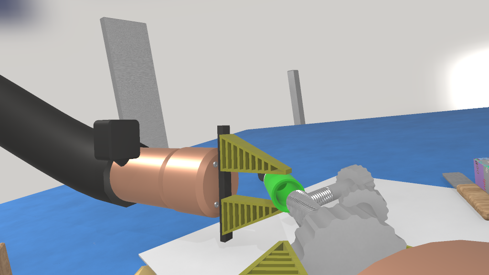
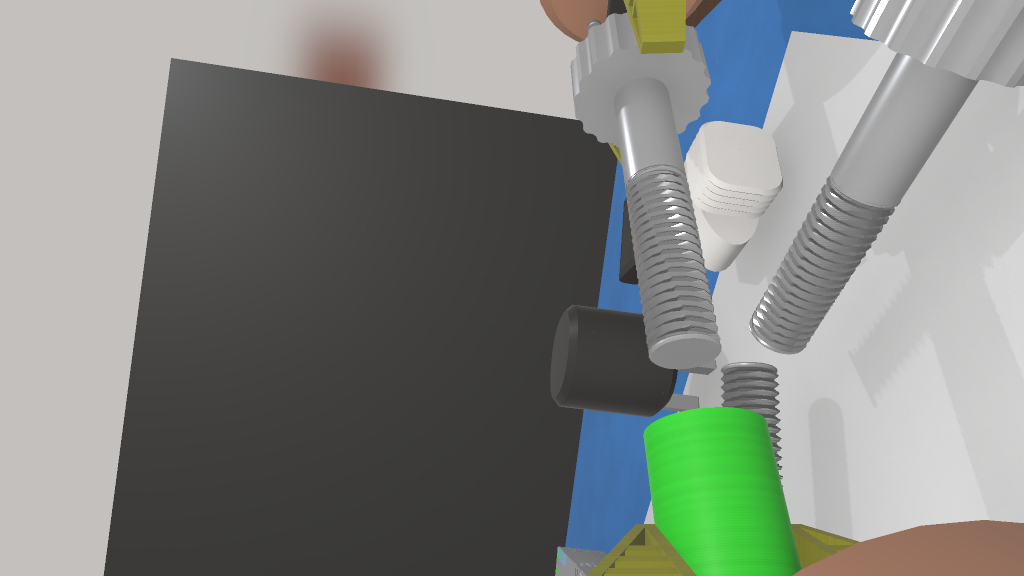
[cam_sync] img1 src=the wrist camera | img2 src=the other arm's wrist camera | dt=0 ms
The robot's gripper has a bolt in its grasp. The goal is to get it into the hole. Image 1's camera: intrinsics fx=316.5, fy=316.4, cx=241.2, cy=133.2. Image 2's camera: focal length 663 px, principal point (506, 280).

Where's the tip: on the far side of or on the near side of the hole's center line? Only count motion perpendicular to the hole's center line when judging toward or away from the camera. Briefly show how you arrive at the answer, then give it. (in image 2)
Image 2: tip at (685, 354), hole at (704, 430)
Image 1: tip at (298, 201), hole at (288, 195)
Let g be the gap along the axis, d the offset away from image 2's camera, and s the offset to the right in image 2
s ≈ -1.1 mm
In image 2 it looks 16.3 mm out along the axis: 0.94 g - 0.34 d = 16.3
In image 1 it looks 6.5 mm out along the axis: 0.27 g + 0.76 d + 0.59 s = 6.5
Solving: g = 18.4 mm, d = 2.9 mm
Answer: Far side
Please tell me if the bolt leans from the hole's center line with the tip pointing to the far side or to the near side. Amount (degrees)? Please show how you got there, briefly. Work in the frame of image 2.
Tip at (685, 354)
50 mm back along its center line: (655, 181)
If it were straight, that would be at (655, 181)
The difference has a component of 0.0 px to the far side
At about 2.56 px/mm, that's 0.0 / 2.56 = 0.0 mm
Its back end leans asin(0.0 / 50) = 0° that way
Answer: 0°
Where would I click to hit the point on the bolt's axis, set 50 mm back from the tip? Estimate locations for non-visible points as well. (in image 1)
(318, 227)
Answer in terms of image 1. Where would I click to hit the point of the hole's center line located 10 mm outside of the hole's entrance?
(290, 199)
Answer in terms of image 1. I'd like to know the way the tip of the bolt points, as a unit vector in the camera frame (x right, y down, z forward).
[-0.02, -0.03, 1.00]
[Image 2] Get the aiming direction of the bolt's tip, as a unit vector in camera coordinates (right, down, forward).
[0.00, 0.83, -0.56]
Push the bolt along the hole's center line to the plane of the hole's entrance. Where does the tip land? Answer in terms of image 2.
(699, 436)
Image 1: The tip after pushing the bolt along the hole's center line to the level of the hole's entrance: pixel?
(292, 195)
